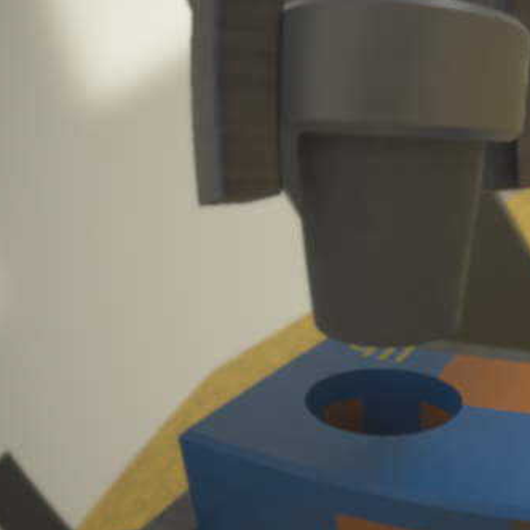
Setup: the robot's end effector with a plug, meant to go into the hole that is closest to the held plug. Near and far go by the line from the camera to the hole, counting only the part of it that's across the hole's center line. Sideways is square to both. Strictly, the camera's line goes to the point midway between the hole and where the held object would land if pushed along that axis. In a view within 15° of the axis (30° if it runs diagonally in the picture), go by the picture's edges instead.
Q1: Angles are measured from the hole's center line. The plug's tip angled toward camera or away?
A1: away

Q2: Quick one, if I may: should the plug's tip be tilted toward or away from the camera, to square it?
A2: Toward

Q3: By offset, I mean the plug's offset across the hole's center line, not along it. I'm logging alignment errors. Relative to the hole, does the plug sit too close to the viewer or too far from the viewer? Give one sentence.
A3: It sits too close to the viewer.
